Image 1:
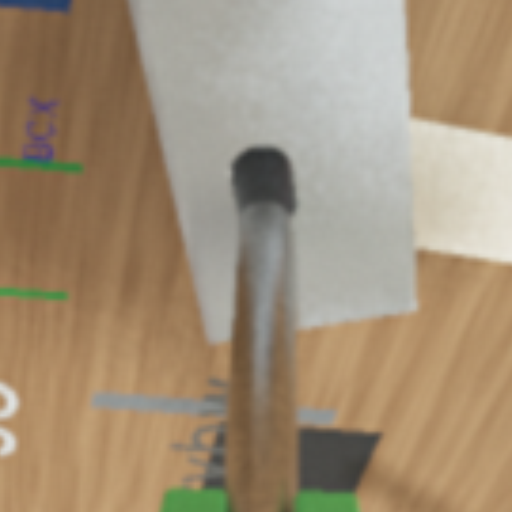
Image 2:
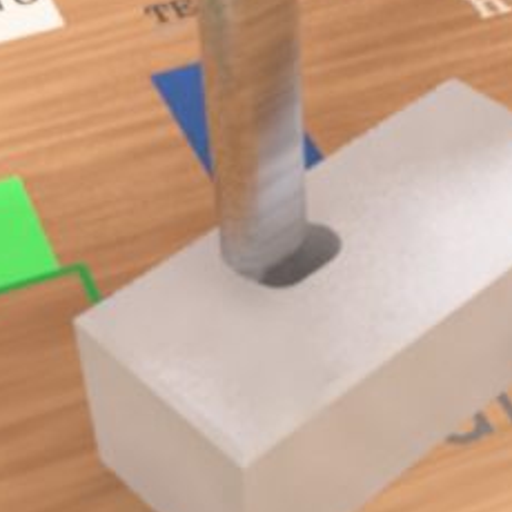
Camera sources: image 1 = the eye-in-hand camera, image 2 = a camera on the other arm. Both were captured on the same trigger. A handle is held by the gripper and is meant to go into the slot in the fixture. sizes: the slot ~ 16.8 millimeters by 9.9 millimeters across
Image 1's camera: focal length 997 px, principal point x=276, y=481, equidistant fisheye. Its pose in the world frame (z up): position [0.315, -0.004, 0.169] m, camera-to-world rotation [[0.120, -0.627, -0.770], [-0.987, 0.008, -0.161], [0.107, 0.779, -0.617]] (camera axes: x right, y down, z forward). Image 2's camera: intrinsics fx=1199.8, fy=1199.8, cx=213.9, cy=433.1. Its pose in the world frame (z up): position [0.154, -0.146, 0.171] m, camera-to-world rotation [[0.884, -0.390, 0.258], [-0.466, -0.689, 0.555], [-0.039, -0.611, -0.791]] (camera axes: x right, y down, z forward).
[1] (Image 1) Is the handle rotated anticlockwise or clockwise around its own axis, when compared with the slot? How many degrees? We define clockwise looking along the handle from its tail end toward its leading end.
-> 1.4 deg anticlockwise
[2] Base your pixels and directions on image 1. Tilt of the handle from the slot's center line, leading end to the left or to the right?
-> right
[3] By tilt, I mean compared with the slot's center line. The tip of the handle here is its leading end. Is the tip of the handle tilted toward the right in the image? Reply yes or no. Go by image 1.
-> yes
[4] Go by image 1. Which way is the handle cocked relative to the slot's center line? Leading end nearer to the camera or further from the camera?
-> further
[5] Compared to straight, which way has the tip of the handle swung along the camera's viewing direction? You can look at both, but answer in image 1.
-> Away from the camera
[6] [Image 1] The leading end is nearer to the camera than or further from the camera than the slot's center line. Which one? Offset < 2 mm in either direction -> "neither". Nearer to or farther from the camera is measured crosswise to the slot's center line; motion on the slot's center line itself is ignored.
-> further
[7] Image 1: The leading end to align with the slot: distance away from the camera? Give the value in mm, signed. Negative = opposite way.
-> -6
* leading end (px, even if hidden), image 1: x=268, y=225
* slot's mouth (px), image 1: x=264, y=188
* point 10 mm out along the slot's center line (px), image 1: x=270, y=225
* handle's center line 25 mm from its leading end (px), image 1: x=265, y=326
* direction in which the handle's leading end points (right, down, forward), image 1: [0.01, -0.77, 0.64]
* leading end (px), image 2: x=265, y=263
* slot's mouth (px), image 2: x=294, y=254
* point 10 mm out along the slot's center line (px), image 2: x=295, y=206
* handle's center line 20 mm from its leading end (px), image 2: x=258, y=152
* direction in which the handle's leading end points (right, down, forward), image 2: [0.09, 0.69, 0.72]
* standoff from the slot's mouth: 2 mm
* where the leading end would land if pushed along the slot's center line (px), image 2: x=265, y=273
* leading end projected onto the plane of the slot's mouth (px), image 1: x=267, y=218
